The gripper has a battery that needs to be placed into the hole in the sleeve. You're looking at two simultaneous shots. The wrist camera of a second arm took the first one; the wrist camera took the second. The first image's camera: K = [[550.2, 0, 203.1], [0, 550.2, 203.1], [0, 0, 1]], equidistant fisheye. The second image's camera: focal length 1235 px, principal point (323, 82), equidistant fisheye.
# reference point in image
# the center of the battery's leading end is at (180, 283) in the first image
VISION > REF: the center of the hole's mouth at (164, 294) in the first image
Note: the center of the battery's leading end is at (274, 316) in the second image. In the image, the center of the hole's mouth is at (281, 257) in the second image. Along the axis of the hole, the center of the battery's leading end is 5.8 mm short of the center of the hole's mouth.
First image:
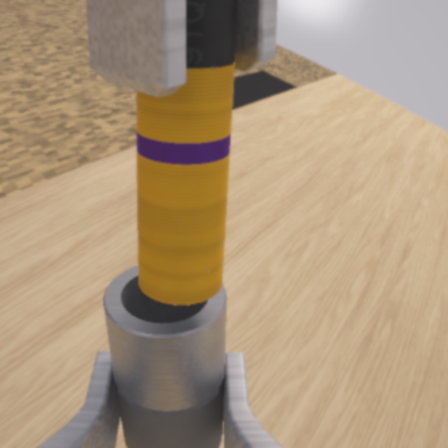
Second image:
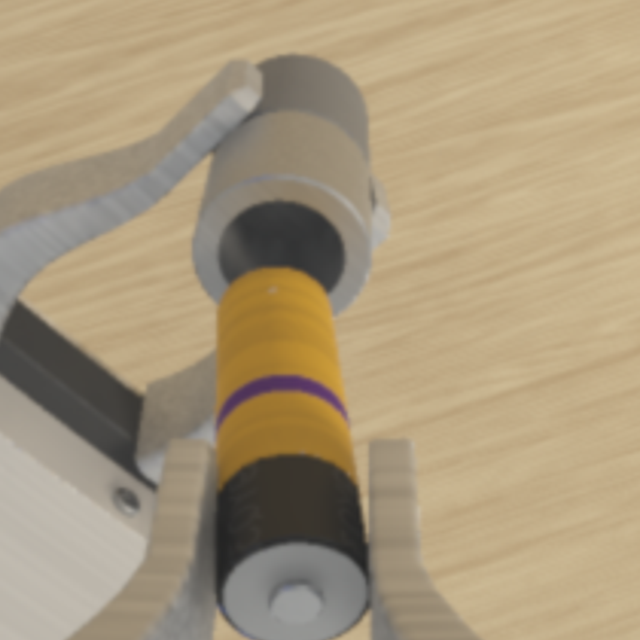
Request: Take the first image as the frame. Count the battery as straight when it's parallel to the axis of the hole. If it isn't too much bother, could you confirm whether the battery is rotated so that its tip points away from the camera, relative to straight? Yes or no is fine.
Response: No
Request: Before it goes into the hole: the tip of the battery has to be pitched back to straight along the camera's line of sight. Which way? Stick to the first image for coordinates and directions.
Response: Away from the lens
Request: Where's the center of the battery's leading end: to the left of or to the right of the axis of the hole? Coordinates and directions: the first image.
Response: right
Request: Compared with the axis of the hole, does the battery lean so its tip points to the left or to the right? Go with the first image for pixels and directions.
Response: left
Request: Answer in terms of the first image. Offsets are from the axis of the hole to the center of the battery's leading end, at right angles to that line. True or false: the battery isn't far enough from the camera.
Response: True
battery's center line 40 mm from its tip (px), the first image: (186, 43)
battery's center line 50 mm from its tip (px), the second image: (295, 596)
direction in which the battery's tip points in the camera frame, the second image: [-0.07, -0.34, 0.94]
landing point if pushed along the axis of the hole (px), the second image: (276, 292)
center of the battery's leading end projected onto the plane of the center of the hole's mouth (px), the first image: (181, 309)
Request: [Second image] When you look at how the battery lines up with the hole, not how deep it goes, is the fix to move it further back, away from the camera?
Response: No
